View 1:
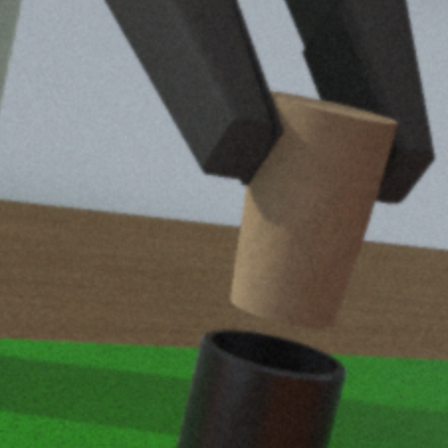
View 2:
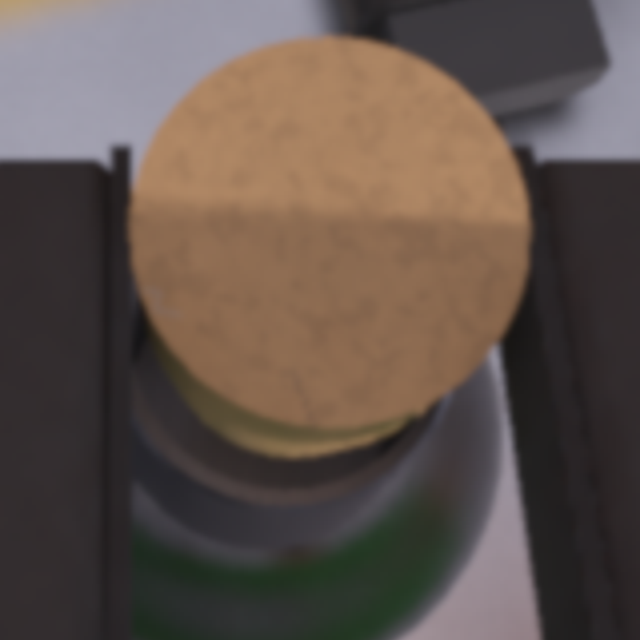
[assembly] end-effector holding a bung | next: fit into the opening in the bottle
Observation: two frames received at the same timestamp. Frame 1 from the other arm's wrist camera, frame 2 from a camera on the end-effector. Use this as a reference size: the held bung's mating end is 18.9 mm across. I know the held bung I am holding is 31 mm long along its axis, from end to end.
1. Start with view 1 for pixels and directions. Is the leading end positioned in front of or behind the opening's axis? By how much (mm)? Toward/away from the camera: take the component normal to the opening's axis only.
0.3 mm behind

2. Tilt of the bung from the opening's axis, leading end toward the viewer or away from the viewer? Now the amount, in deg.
0°

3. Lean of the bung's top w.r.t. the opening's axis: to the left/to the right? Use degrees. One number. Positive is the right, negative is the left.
0
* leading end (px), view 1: (282, 311)
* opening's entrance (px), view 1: (274, 352)
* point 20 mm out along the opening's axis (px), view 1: (305, 224)
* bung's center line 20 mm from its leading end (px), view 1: (313, 182)
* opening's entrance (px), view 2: (284, 336)
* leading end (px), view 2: (291, 326)
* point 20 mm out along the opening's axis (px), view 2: (304, 282)
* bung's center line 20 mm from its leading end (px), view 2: (313, 269)
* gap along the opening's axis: 6.3 mm
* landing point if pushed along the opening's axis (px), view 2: (285, 342)
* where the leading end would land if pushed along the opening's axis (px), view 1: (273, 351)
